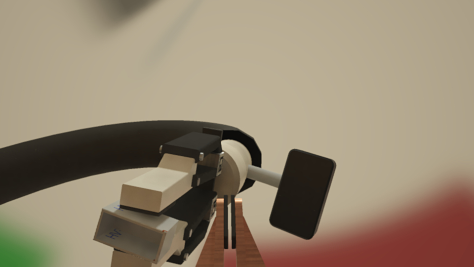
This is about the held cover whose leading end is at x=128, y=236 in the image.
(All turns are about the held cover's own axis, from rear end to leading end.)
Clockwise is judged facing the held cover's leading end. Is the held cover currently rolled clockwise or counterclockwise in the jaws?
clockwise
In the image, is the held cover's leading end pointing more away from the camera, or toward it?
toward
